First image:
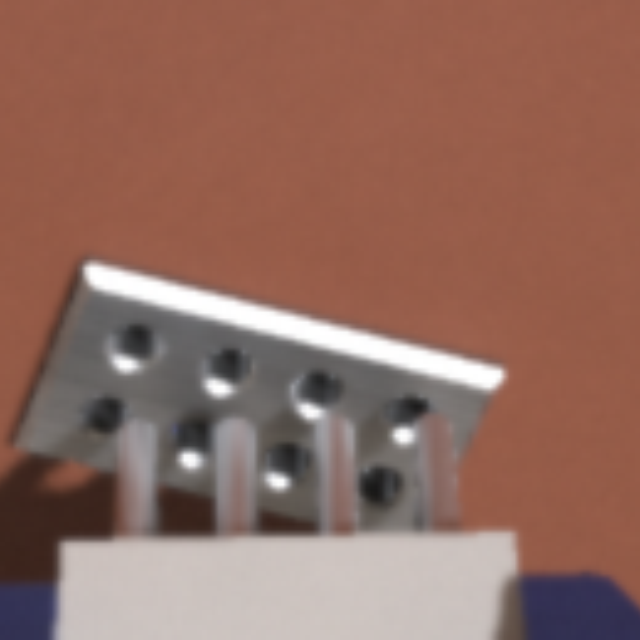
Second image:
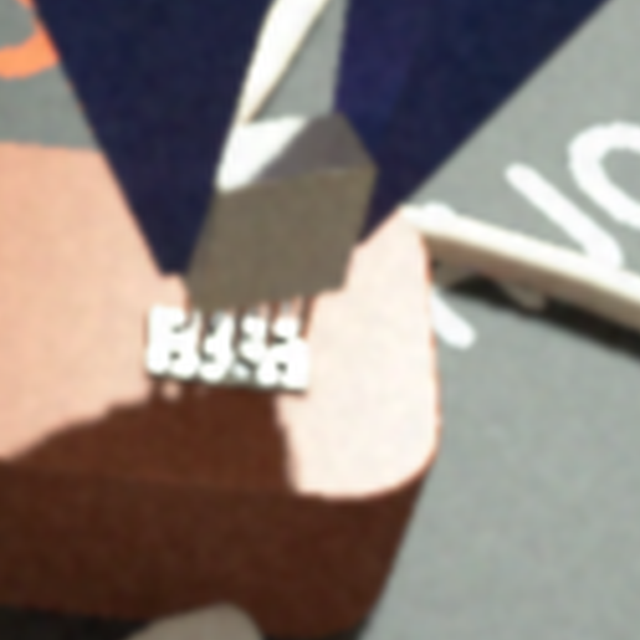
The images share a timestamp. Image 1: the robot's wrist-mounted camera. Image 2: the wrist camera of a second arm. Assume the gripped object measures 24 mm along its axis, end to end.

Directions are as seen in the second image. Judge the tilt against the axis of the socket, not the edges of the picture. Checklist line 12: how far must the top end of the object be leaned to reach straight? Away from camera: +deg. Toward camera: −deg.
-1.7°
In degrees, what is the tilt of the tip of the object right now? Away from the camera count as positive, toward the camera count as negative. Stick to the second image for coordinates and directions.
-1.7°
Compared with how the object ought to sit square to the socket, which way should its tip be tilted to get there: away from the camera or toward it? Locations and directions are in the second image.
Away from the camera
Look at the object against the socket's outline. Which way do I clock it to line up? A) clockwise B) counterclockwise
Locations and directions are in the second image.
A
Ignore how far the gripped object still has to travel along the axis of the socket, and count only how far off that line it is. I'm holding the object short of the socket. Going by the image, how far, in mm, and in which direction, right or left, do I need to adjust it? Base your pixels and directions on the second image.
1.0 mm, left
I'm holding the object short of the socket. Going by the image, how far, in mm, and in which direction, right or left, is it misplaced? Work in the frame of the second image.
1.0 mm, right
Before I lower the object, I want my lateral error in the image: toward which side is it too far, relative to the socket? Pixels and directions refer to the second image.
The right.
